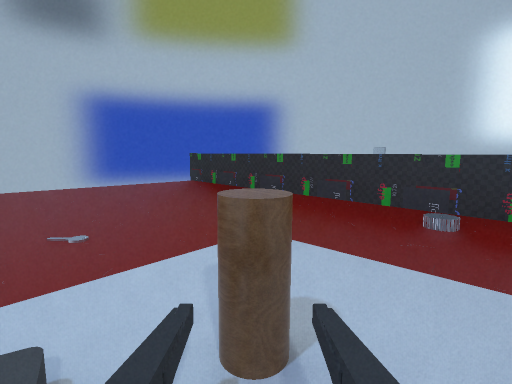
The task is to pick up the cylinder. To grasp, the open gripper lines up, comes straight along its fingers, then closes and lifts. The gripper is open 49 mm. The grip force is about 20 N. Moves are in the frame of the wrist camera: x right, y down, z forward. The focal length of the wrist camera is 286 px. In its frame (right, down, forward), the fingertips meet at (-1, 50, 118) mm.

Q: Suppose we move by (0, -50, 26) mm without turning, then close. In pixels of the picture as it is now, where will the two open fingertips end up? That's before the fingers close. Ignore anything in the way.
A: (203, 191) and (301, 192)

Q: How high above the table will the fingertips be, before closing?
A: 92 mm

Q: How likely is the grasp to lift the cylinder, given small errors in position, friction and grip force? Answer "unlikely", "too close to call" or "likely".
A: likely

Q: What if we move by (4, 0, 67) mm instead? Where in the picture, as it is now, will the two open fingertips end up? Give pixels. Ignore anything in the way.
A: (221, 269) and (297, 269)

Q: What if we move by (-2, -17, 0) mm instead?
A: (187, 273) and (306, 273)
